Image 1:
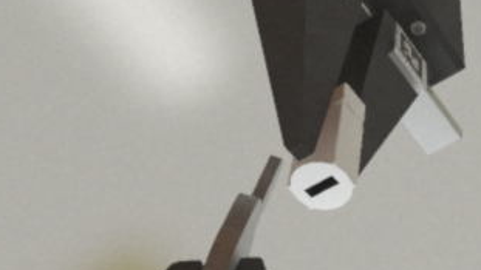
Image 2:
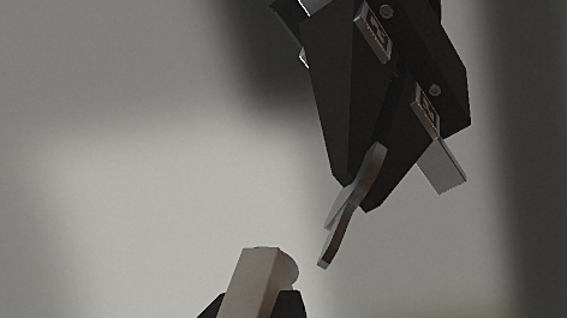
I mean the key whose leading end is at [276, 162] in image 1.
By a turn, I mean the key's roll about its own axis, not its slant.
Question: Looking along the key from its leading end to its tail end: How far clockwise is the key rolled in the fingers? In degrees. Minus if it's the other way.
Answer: -24

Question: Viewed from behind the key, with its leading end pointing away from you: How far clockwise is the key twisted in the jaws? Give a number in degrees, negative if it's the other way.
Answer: 24

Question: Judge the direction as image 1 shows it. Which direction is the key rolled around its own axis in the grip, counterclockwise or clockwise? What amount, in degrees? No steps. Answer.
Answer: 24° clockwise

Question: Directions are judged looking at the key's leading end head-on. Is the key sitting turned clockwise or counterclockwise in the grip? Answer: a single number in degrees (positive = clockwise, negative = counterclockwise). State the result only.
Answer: -24
